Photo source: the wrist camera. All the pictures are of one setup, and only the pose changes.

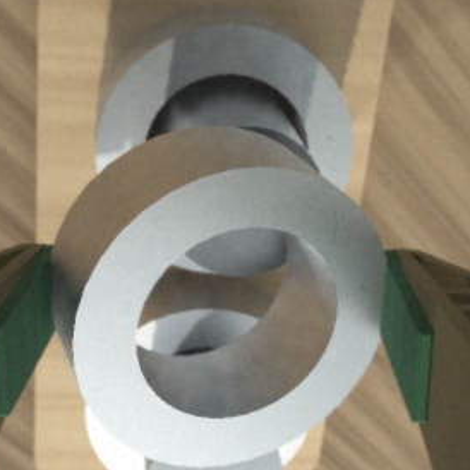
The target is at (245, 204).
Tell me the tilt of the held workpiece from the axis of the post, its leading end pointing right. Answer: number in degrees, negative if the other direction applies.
-12
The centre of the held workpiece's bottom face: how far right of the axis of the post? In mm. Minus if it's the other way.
-10
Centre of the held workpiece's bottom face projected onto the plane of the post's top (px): (194, 255)
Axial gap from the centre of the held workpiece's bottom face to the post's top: 6 mm

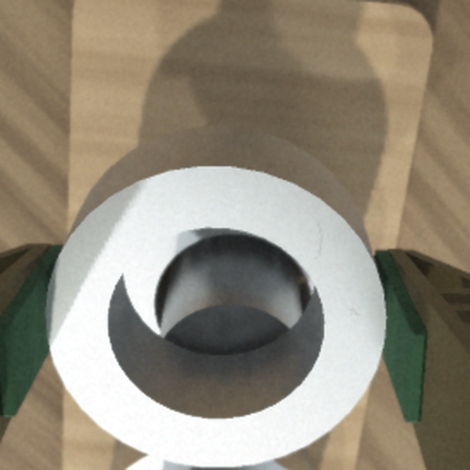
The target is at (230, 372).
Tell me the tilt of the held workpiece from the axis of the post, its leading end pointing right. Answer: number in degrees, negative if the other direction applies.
0
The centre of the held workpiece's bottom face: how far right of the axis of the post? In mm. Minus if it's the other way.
-2
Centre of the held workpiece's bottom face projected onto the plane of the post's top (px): (220, 267)
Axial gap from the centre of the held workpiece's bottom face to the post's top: 2 mm

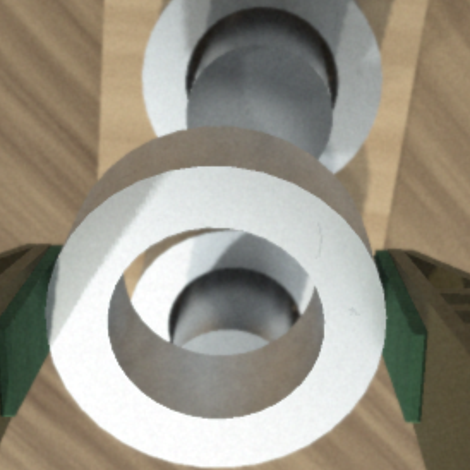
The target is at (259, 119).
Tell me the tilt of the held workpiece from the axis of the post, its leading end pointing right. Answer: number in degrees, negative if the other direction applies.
-2
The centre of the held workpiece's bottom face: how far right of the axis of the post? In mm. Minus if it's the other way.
-3
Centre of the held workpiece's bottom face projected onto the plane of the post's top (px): (228, 209)
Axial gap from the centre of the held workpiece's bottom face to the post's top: 26 mm

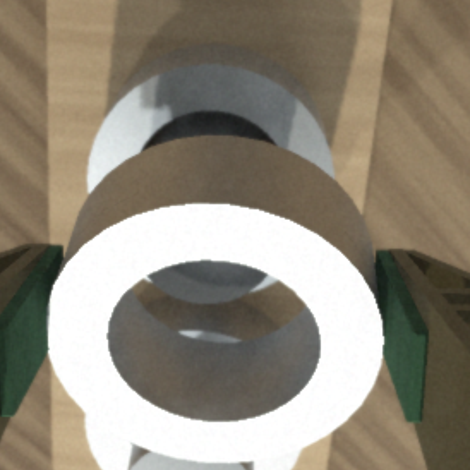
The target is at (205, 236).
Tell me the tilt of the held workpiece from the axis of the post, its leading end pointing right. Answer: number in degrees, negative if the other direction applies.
+1
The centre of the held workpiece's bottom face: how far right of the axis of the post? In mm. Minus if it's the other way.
+3
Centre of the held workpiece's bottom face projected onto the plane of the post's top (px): (223, 236)
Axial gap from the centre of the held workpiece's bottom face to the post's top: 12 mm

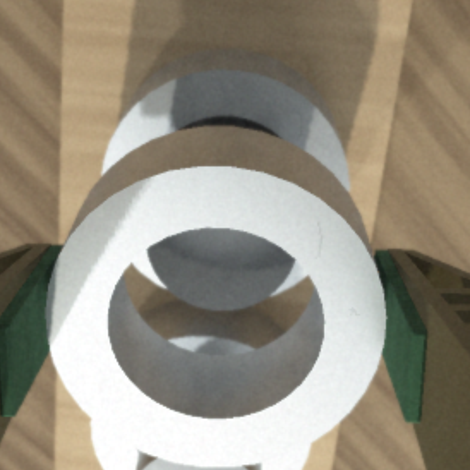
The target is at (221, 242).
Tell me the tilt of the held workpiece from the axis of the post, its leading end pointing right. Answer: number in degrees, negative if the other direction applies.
0
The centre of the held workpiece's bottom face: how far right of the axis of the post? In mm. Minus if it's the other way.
0
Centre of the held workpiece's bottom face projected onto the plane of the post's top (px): (221, 242)
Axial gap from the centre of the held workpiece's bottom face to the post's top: 11 mm
